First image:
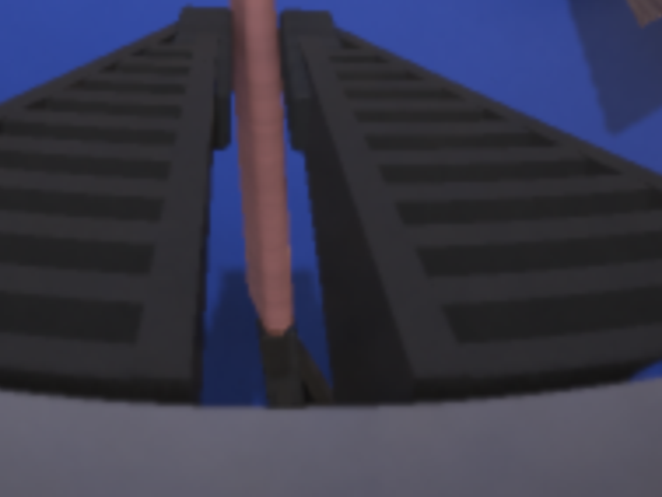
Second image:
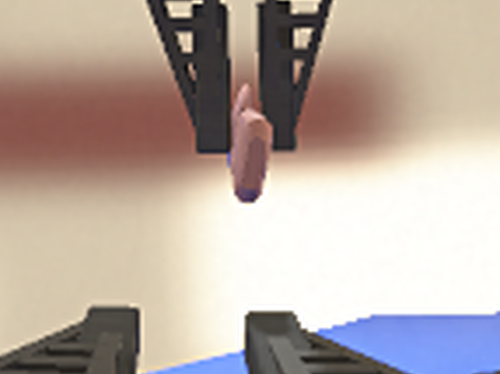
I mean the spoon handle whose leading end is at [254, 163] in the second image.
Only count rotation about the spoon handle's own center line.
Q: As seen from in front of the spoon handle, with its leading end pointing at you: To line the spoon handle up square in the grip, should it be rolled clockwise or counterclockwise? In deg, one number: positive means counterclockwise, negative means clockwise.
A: 12
